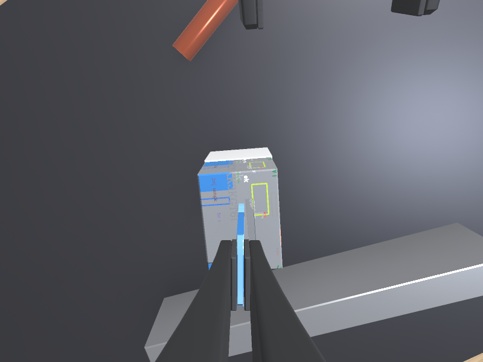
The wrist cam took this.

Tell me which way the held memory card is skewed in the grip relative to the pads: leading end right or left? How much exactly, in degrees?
Right, 1°
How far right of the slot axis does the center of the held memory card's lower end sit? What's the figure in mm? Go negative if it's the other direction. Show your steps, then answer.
Leading end at (241, 232), slot at (251, 227)
Gap along the axis ≈ 3.6 mm
Pushed straight in, it lands at (241, 229)
Its miss has a component of 9.9 px left
Scale that way ≈ 2.44 px/mm
Offset = 9.9 / 2.44 = 4.1 mm
Answer: -4.1
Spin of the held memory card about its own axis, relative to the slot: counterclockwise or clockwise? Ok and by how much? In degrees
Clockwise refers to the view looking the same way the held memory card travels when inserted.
Clockwise, 4°
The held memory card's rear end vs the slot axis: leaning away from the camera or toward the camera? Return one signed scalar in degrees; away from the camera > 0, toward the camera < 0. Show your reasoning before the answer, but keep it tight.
If it were straight, the held memory card would be seen about 22° from end-on
It's seen about 22° from end-on
Its rear end leans 22 - 22 = 0°
Answer: 0
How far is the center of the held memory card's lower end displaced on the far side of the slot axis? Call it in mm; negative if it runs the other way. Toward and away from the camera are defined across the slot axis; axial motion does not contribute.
0.4
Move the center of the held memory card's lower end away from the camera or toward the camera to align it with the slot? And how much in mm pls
Toward, 0.4 mm
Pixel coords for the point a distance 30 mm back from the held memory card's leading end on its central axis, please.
(240, 268)
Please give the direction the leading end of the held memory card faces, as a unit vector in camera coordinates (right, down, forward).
[0.01, -0.22, 0.98]
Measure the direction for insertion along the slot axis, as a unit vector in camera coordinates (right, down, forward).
[0.01, -0.23, 0.97]
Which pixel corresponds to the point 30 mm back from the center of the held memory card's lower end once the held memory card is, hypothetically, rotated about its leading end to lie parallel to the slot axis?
(241, 269)
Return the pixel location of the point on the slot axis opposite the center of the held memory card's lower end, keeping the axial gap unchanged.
(251, 231)
